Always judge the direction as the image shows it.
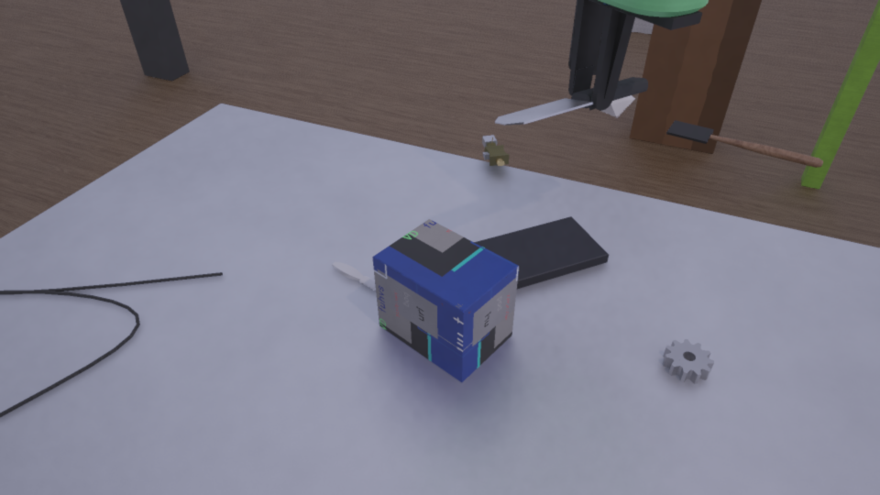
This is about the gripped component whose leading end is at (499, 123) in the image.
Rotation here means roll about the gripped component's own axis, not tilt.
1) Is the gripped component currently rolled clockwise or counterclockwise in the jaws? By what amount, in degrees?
16 degrees counterclockwise
